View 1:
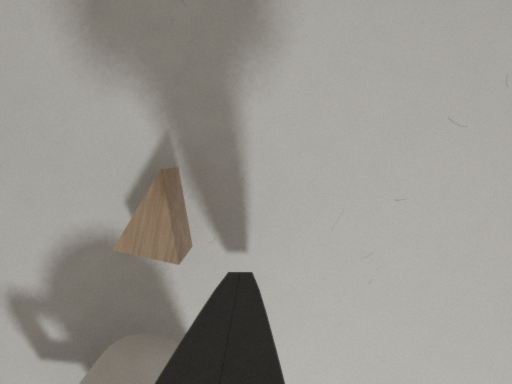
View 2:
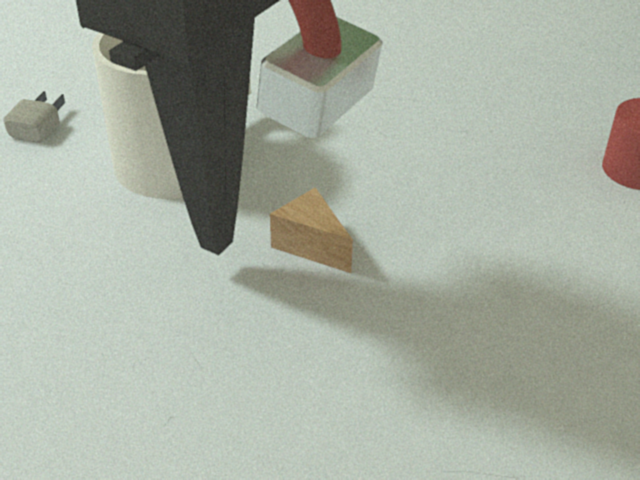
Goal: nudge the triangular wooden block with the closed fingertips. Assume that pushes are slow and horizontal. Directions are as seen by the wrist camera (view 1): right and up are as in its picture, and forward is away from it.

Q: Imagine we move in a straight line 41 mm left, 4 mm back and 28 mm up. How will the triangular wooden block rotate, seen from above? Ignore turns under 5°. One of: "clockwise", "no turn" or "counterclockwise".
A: clockwise

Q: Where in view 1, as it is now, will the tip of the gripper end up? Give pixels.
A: [158, 226]
